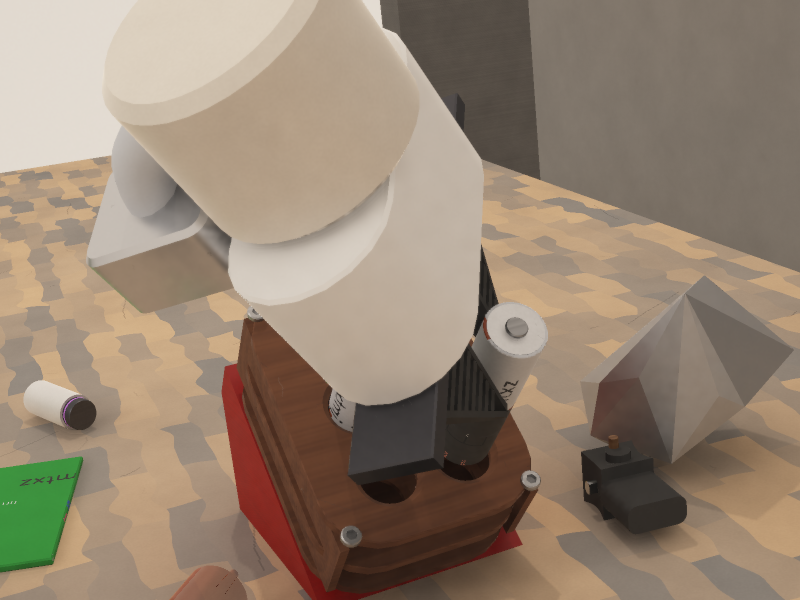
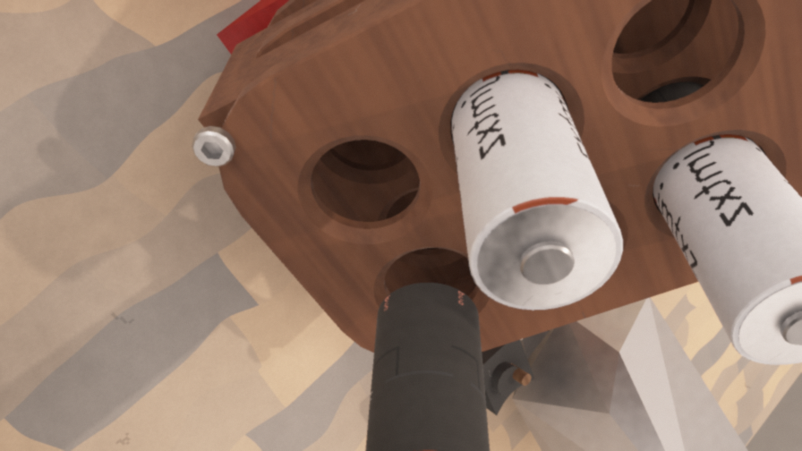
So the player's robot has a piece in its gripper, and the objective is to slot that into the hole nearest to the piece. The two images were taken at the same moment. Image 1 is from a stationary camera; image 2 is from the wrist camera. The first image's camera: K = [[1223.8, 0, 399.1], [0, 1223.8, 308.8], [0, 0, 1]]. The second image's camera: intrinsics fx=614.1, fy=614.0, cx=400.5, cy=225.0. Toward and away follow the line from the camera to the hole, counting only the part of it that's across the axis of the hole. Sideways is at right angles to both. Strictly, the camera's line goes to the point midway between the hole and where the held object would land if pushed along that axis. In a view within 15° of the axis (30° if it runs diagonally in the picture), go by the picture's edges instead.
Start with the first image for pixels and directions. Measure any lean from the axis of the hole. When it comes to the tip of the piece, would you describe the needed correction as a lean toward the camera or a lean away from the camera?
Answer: Toward
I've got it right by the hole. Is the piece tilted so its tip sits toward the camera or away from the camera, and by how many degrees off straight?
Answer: Tip away from the camera, 1.9°
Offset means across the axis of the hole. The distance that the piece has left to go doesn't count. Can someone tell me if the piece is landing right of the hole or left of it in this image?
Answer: It's landing left of it.
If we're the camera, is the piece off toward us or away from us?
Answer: toward us
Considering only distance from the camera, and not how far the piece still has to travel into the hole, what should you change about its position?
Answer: Move it farther from the camera
